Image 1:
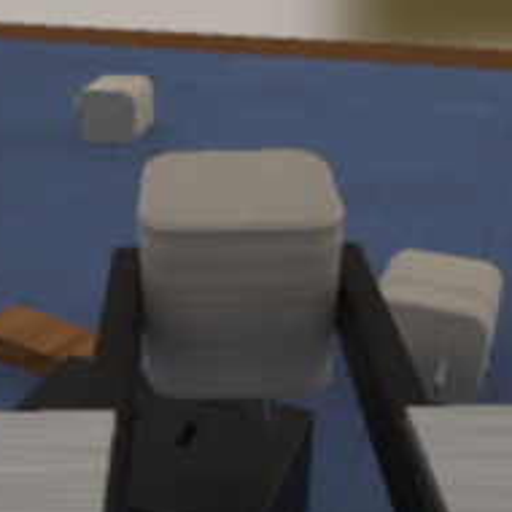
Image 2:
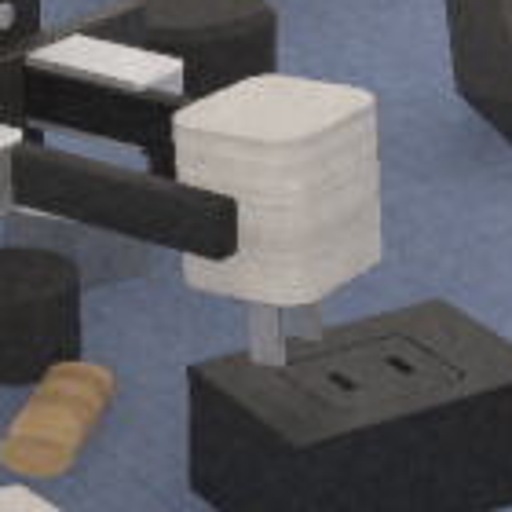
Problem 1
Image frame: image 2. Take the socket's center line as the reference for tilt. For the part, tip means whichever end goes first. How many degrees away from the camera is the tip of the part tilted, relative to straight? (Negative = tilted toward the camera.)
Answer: -2°
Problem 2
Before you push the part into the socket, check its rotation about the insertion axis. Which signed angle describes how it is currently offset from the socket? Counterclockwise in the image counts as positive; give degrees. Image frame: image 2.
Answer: +23°
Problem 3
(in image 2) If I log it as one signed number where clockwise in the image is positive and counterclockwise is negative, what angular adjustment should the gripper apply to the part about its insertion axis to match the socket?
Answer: 23°
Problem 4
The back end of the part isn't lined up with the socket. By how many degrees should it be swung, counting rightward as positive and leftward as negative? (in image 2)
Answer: +3°
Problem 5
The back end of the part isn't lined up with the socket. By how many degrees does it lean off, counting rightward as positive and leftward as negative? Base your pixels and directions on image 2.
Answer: -3°
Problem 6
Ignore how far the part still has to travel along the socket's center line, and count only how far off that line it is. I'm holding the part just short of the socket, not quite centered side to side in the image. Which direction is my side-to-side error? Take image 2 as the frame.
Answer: Leftward.
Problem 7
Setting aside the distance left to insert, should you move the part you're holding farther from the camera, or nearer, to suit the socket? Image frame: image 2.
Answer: Farther
